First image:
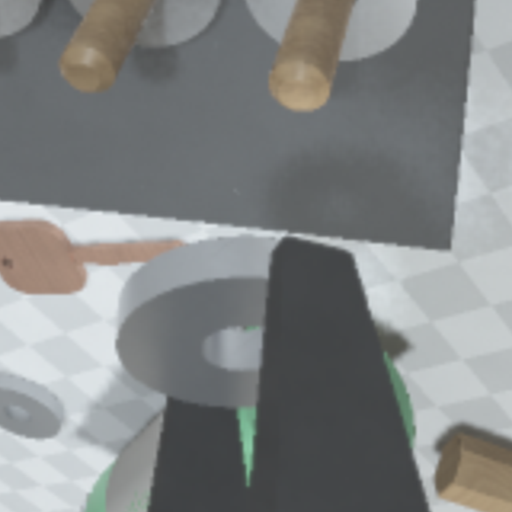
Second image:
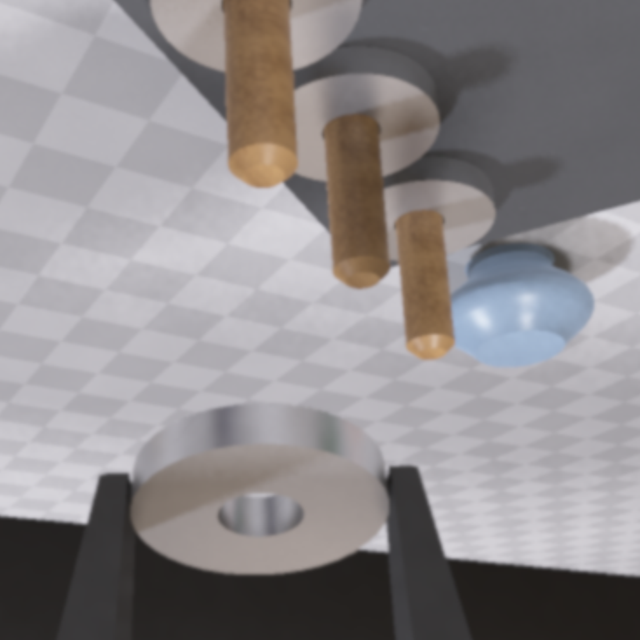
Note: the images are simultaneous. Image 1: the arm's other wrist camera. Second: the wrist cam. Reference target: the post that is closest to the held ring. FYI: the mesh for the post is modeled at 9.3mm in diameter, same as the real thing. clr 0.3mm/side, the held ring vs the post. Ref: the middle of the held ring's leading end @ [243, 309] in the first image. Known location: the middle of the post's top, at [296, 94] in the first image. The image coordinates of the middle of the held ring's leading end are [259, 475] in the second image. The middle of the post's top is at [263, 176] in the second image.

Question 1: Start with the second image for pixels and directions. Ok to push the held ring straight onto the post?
No. Tilt the held ring's rear end 15 degrees away from the viewer, pivoting on its leading end. Shift the held ring 1.8 mm to the right and 0.9 mm away from the viewer. Then push it straight on.
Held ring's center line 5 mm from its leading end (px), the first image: [243, 345]
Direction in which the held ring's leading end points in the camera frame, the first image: [-0.05, -0.83, 0.55]
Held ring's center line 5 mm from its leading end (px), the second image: [260, 511]
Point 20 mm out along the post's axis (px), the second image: [268, 313]
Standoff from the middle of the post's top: 41.5 mm
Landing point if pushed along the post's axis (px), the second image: [249, 172]
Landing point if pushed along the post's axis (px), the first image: [307, 89]
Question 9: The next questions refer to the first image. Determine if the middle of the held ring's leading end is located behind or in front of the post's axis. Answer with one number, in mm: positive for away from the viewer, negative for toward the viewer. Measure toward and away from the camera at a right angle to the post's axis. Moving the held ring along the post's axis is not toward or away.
-1.6
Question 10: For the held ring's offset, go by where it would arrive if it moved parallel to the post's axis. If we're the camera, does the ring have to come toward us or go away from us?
away from us
